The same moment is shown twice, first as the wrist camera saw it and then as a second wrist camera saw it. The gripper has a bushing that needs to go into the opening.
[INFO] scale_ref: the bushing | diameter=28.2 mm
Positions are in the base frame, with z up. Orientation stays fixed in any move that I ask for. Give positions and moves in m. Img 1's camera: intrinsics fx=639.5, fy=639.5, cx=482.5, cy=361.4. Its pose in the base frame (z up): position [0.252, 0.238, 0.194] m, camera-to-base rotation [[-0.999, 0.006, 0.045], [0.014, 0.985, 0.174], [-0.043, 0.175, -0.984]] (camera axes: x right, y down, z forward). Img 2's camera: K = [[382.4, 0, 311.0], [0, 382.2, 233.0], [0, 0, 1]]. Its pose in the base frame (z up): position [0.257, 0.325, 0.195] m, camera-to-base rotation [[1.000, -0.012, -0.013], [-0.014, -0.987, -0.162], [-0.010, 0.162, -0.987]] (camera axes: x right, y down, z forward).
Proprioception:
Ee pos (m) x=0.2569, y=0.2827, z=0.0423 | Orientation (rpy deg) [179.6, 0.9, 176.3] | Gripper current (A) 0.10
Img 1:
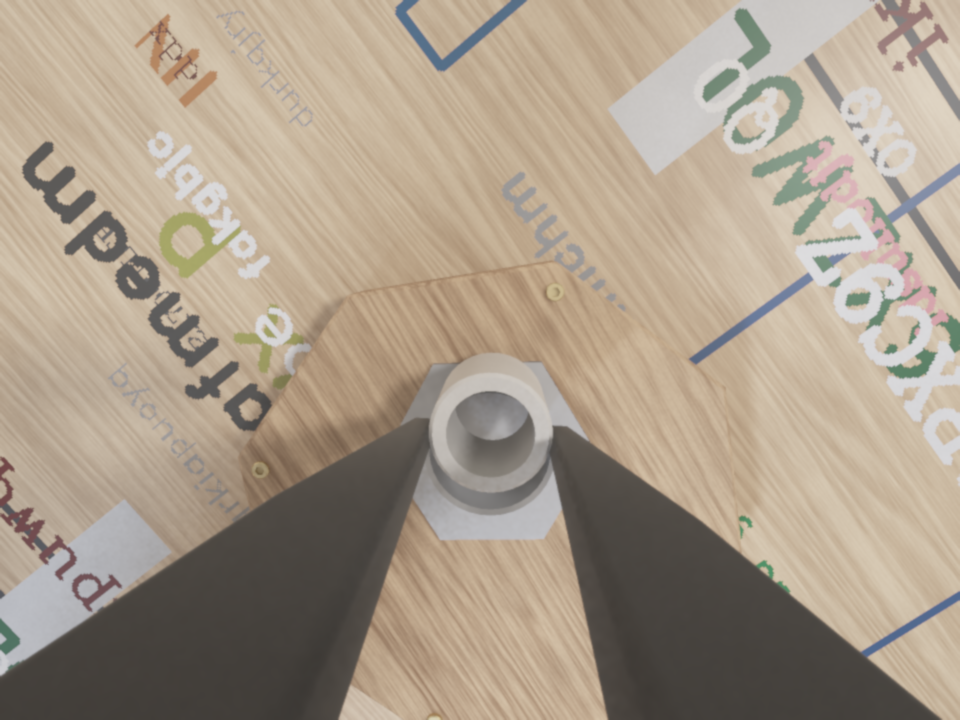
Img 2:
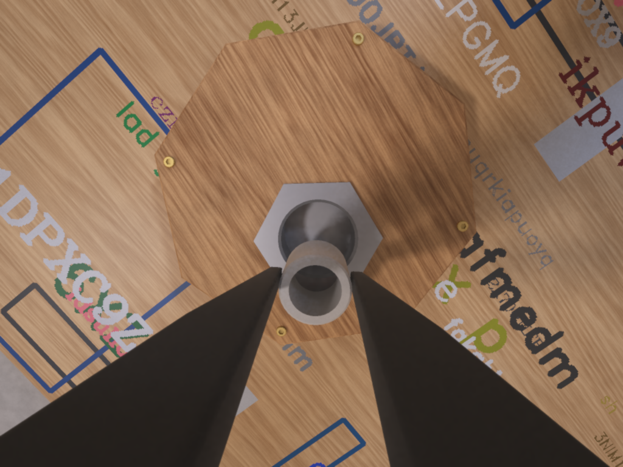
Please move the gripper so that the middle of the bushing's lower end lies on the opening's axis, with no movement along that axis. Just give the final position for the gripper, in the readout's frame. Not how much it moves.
x=0.2578, y=0.2970, z=0.0423

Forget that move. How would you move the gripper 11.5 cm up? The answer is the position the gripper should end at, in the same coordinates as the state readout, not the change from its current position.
x=0.2569, y=0.2827, z=0.1573

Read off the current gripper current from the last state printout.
0.10 A
